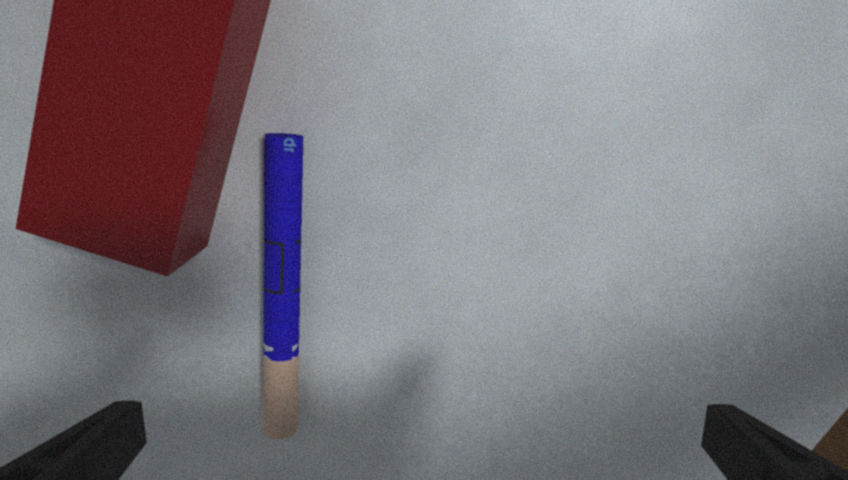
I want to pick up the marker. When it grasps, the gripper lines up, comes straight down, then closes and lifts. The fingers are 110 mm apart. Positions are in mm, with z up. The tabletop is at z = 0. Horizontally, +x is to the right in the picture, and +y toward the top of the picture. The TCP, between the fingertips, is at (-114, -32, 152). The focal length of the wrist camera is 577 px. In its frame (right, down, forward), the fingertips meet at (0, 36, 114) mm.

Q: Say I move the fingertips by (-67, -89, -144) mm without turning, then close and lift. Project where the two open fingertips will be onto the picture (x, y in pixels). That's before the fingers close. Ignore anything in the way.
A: (167, 416) and (397, 417)

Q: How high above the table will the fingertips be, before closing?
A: 8 mm

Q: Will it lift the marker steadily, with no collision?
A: Yes

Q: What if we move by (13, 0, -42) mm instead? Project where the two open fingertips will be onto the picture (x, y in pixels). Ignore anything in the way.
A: (267, 332) and (678, 335)

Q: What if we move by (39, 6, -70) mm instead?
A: (371, 277) and (723, 279)

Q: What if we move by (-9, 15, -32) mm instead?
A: (161, 292) and (612, 295)

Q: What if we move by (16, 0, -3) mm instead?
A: (233, 412) and (776, 415)

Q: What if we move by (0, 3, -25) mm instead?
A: (192, 350) and (655, 353)

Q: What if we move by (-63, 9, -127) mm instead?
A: (131, 226) and (403, 228)

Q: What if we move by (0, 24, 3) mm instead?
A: (121, 311) and (726, 315)
